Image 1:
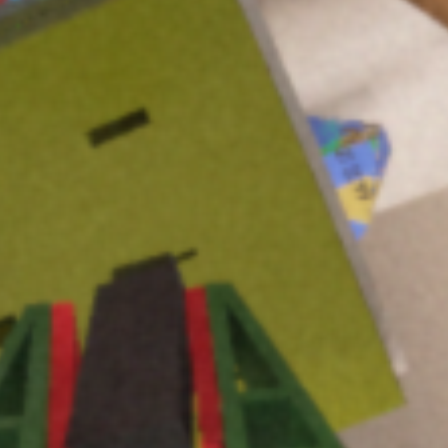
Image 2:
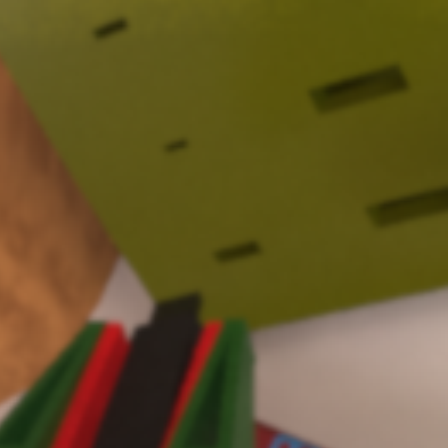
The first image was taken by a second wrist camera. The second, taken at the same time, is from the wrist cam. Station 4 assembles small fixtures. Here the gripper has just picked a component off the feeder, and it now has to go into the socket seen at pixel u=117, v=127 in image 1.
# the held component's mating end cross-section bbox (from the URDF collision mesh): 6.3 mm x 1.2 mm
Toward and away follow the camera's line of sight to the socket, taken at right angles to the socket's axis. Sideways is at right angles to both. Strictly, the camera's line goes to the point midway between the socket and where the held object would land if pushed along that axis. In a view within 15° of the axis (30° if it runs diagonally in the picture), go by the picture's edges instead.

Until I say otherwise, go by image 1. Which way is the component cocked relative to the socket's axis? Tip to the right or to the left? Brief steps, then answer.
Tip at [144, 264]
30 mm back along its center line: [131, 434]
If it were straight, that would be at [173, 436]
The difference has a component of 41.3 px to the left
At about 12.12 px/mm, that's 41.3 / 12.12 = 3.4 mm
Its tail end leans asin(3.4 / 30) = 7° that way, so its tip points to the right
Answer: right

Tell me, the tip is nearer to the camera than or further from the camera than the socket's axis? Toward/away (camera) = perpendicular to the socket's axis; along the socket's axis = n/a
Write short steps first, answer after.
Image 1: tip at [144, 264], socket at [117, 127]
Image 2: tip at [179, 300], socket at [237, 252]
Let g be the gap along the axis, d the offset away from image 1's camera, and s the offset to the right in image 1
s ≈ 0.3 mm
In image 1 it looks 13.9 mm out along the axis: 0.4 g + 0.92 d = 13.9
In image 2 it looks 8.1 mm out along the axis: 0.67 g - 0.62 d + 0.4 s = 8.1
Solving: g = 18.5 mm, d = 7.1 mm
Answer: further

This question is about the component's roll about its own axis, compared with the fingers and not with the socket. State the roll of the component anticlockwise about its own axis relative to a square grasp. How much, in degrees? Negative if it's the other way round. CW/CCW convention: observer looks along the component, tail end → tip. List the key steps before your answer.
Across its tip, its midline runs from [114, 272] to [174, 255]
Square in the fingers, that would run from [112, 266] to [175, 261]
So it's rolled about 13° anticlockwise
Answer: 13

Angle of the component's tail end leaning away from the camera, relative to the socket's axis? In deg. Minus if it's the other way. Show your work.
If it were straight, the component would be seen about 29° from end-on
It's seen about 28° from end-on
Its tail end leans 29 - 28 = 1° nearer to the camera, so its tip points further from the camera
Answer: -1
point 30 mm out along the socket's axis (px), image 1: [140, 257]
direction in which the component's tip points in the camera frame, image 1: [0.07, -0.55, 0.83]
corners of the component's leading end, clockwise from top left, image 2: [155, 302], [199, 290], [204, 298], [159, 309]
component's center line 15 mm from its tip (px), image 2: [153, 390]
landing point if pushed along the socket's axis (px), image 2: [223, 209]
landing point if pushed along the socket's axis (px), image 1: [130, 185]

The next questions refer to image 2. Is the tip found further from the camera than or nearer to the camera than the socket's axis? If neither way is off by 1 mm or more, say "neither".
nearer

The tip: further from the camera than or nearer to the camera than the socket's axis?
nearer
